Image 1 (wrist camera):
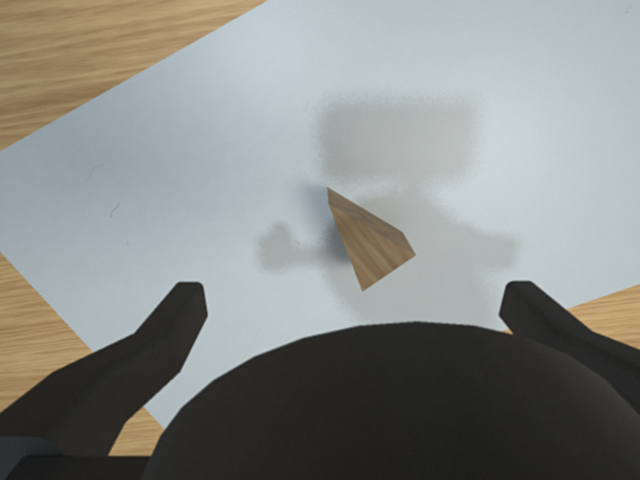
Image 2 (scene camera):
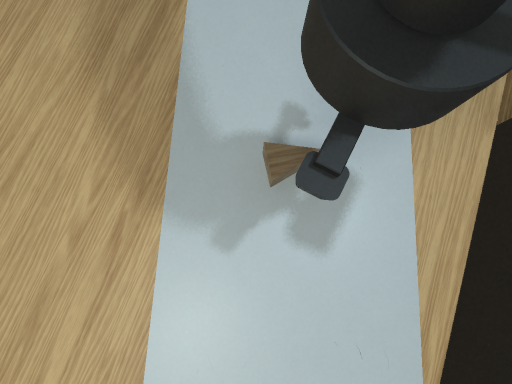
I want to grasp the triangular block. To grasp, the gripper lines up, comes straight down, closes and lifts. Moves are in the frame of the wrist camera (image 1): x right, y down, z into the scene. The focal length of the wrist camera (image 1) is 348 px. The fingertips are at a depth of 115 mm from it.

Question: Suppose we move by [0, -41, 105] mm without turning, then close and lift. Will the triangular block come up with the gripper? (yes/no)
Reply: yes

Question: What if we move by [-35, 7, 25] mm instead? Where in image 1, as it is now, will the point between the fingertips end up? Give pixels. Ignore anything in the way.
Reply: [261, 307]

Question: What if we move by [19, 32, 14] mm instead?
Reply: [401, 380]
